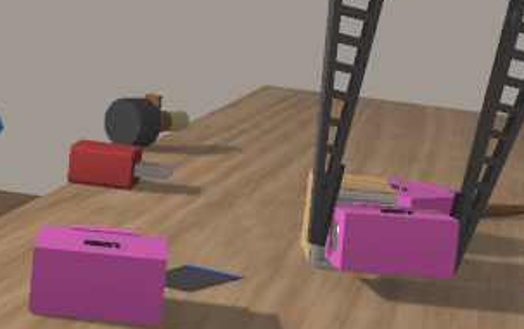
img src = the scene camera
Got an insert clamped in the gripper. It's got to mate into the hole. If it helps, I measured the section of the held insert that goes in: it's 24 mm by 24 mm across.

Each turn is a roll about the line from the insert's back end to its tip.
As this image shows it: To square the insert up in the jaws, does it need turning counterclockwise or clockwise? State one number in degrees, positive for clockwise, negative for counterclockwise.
9
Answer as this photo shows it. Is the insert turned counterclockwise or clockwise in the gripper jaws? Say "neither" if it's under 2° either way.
Counterclockwise
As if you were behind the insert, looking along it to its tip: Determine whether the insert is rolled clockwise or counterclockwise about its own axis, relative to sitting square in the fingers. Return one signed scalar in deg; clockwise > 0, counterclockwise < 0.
-9
